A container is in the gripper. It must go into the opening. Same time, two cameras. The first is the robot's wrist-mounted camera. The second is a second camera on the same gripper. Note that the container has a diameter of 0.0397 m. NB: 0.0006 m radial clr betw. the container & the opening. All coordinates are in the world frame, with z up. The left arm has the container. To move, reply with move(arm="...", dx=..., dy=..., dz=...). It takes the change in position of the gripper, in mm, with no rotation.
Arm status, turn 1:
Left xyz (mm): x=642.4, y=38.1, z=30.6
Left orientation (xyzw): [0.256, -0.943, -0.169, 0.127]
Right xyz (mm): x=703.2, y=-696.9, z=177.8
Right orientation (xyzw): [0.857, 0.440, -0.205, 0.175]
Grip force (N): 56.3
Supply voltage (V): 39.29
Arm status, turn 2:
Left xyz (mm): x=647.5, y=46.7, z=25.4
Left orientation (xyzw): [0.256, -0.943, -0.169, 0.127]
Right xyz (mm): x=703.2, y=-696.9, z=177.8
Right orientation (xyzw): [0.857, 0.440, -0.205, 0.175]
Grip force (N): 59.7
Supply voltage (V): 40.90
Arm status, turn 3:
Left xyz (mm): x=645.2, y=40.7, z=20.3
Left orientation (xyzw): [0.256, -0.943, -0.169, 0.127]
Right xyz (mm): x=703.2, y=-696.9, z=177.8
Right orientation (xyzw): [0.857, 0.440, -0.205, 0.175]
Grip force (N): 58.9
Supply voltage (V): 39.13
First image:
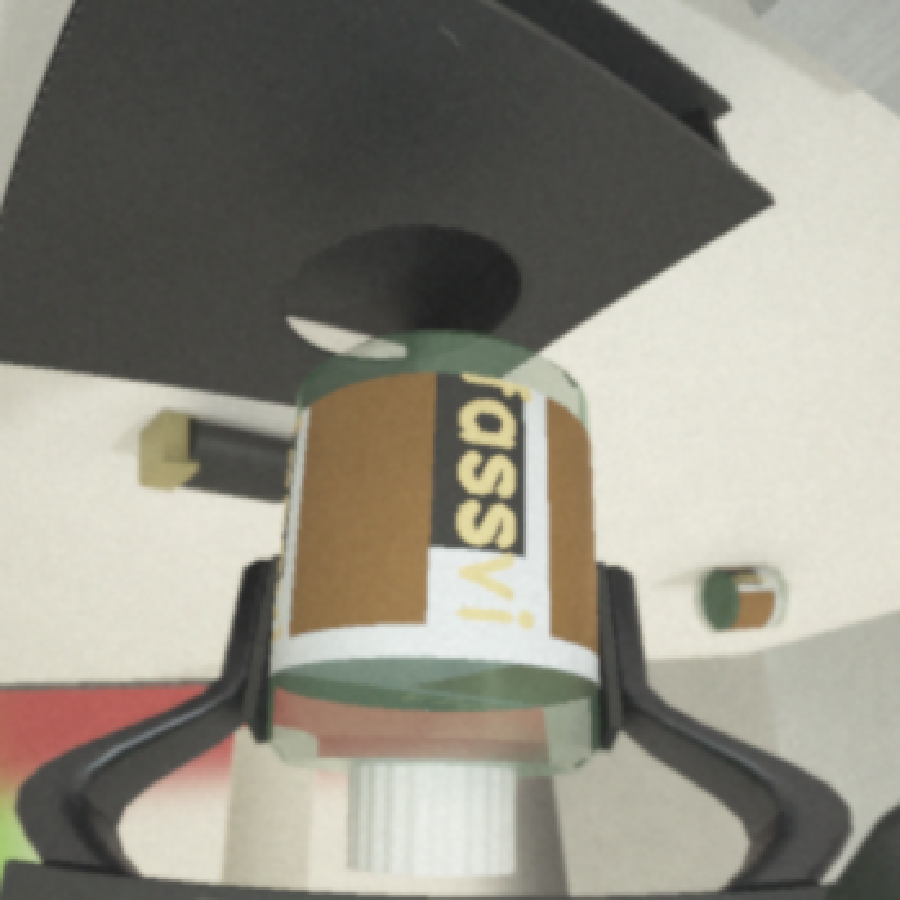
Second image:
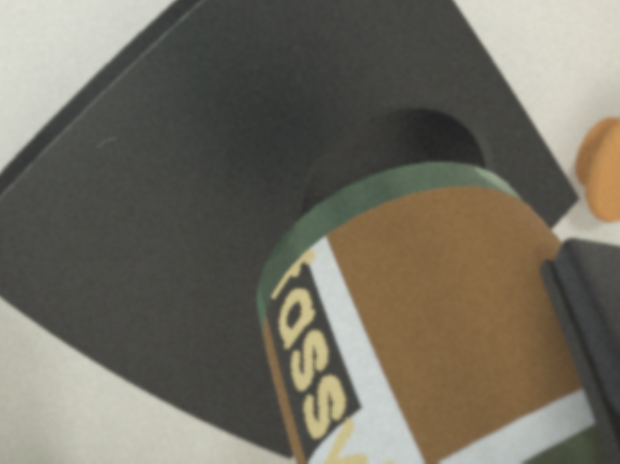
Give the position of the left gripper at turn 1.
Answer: x=642.4, y=38.1, z=30.6
